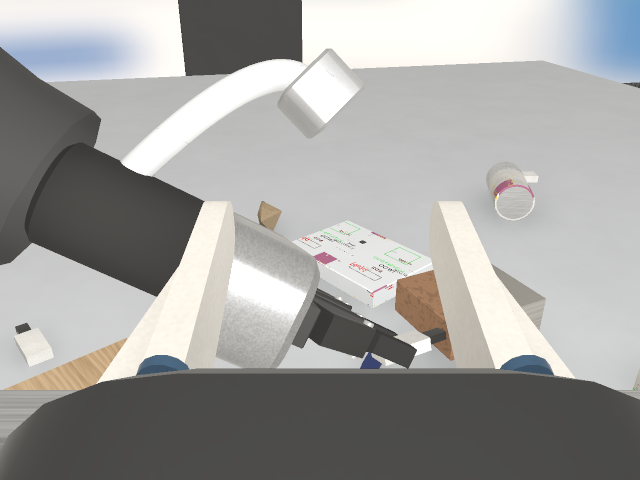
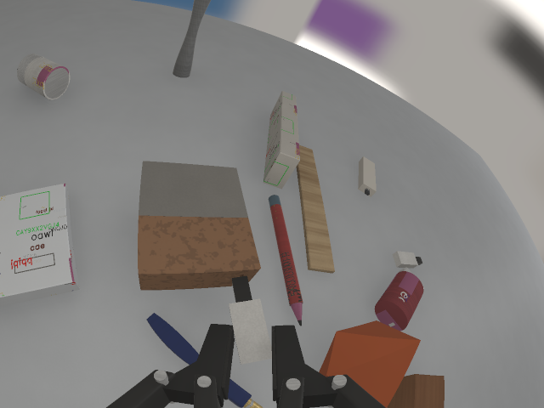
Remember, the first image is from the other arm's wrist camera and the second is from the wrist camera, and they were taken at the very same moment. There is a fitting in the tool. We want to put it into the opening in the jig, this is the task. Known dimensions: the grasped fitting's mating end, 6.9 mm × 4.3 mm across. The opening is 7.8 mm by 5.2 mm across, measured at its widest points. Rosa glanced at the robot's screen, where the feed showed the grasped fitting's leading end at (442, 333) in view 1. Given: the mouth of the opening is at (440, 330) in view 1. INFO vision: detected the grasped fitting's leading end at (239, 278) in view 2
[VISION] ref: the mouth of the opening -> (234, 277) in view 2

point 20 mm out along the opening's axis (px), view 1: (407, 341)
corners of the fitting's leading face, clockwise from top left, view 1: (437, 327), (445, 331), (446, 339), (438, 335)
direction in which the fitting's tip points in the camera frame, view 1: [0.90, -0.22, 0.37]
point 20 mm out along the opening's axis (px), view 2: (243, 320)
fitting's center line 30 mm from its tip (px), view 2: (253, 344)
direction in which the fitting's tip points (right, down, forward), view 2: [-0.23, -0.81, 0.54]
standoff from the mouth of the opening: 1 mm
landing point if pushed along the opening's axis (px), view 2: (239, 277)
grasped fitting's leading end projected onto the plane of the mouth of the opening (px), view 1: (443, 332)
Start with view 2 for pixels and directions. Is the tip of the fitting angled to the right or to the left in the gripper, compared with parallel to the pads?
left
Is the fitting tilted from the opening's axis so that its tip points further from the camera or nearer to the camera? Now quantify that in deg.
nearer, 1°
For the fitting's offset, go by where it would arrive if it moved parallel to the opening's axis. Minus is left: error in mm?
2 mm
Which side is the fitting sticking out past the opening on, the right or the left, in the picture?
right
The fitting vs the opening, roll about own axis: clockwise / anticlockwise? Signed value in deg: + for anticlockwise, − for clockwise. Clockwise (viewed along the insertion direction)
+16
